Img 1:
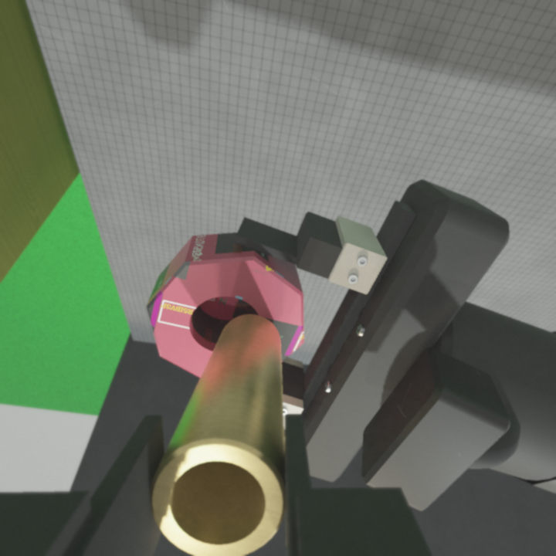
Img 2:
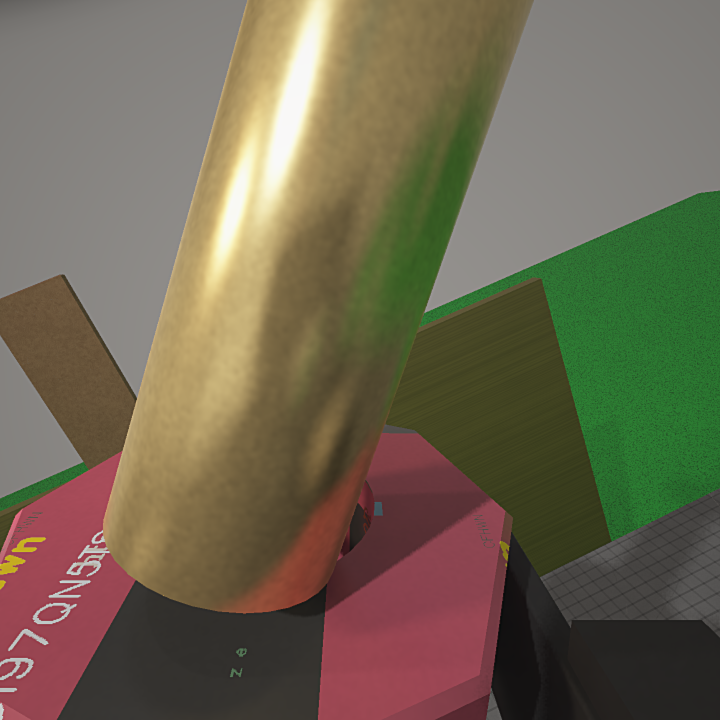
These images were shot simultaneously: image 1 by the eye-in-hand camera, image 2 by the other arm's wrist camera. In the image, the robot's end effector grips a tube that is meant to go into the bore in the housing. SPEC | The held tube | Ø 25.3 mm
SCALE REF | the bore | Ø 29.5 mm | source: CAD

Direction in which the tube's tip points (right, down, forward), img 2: [-0.32, 0.94, 0.13]
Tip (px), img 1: [250, 343]
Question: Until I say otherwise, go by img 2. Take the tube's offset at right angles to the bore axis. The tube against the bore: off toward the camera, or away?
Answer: toward the camera
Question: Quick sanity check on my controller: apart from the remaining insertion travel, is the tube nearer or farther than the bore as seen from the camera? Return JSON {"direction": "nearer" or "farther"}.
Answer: {"direction": "nearer"}
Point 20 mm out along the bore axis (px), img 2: [261, 367]
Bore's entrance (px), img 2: [268, 502]
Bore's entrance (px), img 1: [225, 326]
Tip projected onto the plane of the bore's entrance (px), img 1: [250, 336]
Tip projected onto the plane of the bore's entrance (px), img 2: [231, 563]
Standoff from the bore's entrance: 5 mm
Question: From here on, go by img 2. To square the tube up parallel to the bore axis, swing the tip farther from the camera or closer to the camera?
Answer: Farther
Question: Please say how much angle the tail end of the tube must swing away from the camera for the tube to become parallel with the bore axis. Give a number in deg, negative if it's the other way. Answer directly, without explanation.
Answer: -7
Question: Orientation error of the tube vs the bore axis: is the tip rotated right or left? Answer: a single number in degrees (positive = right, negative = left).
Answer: -20
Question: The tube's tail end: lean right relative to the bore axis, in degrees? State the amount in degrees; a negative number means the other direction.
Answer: 20
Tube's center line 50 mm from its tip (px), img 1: [237, 407]
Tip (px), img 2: [227, 530]
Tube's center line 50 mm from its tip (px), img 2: [370, 78]
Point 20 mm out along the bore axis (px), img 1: [223, 360]
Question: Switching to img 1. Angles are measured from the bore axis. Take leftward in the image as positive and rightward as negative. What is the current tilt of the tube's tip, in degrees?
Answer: -6°
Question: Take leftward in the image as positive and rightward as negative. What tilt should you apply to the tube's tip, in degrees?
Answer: 6°
